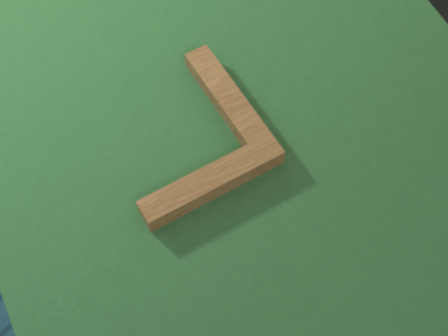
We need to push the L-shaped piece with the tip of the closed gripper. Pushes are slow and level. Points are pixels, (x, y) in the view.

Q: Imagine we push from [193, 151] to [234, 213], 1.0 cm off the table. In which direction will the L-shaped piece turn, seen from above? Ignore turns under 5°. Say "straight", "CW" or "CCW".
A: CCW
